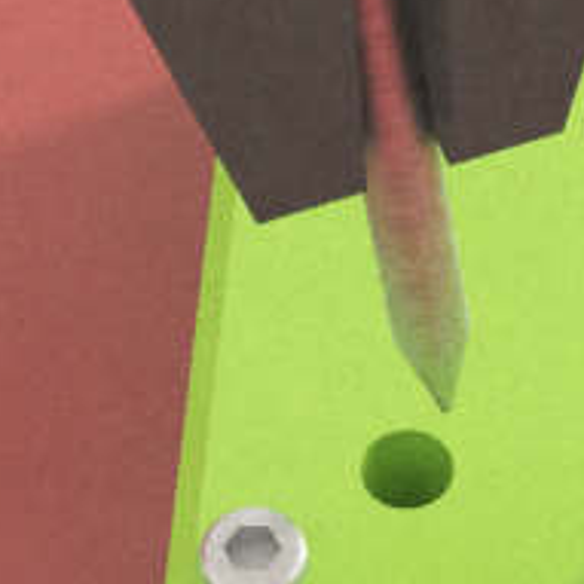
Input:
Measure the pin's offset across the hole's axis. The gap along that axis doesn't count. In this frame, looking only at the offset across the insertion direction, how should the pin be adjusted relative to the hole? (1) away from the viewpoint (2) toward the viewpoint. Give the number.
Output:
2

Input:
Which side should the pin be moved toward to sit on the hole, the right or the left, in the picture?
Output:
left

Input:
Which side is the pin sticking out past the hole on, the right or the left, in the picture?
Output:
right

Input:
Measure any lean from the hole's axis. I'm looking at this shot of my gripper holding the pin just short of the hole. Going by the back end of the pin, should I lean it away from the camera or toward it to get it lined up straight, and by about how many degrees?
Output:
Toward the camera, 9°

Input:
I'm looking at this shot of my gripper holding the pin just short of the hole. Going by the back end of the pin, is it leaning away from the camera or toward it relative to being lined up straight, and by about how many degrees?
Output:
Away from the camera, 9°

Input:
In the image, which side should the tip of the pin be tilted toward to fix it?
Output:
Left
